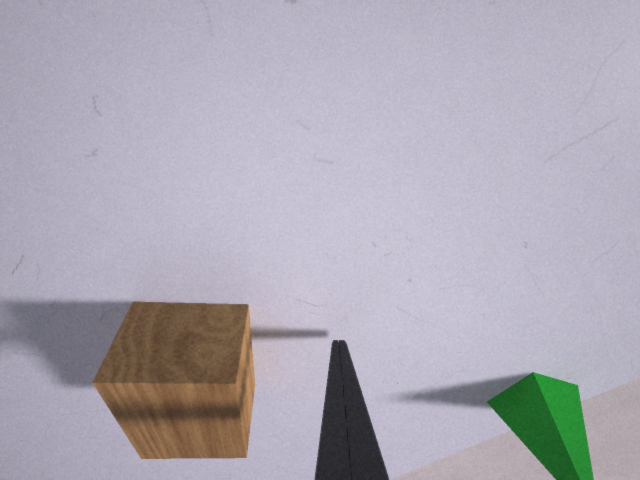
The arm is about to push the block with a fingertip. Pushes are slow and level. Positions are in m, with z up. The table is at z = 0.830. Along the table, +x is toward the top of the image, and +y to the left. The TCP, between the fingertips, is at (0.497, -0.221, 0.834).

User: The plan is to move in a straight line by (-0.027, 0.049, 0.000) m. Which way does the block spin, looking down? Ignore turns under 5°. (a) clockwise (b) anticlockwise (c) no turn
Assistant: a

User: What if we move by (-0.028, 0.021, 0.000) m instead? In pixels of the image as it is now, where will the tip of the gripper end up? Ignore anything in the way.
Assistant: (288, 383)

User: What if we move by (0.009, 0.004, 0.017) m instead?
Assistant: (331, 372)
